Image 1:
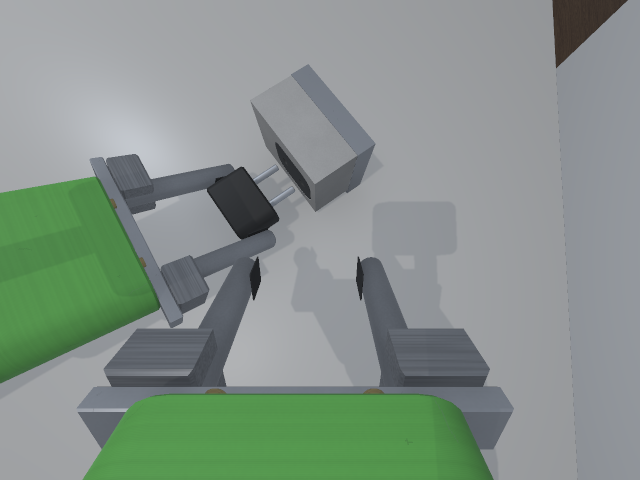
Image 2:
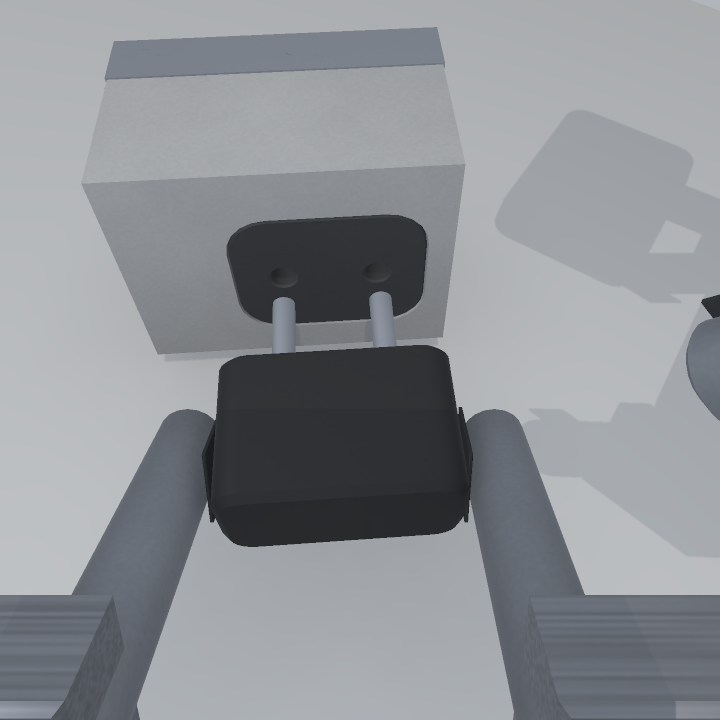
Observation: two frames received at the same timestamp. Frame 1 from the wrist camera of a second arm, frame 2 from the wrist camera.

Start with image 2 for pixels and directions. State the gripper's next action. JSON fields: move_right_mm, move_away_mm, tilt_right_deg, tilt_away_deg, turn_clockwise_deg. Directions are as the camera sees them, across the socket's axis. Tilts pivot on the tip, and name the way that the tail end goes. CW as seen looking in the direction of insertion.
{"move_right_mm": -0.1, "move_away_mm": -0.1, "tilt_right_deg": 0, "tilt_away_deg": 0, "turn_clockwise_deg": 0}
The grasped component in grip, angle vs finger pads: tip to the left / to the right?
left
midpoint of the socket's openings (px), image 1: [293, 172]
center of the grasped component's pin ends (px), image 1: [285, 177]
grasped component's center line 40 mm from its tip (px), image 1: [234, 211]
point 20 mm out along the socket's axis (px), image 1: [268, 188]
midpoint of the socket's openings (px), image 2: [330, 275]
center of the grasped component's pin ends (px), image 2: [332, 299]
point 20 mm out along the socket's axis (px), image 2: [334, 355]
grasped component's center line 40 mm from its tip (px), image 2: [341, 486]
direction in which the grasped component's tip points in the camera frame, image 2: [-0.07, -0.82, 0.56]
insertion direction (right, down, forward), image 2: [-0.07, -0.82, 0.57]
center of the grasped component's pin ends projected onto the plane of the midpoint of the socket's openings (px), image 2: [330, 275]
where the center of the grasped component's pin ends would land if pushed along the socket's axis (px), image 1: [293, 172]
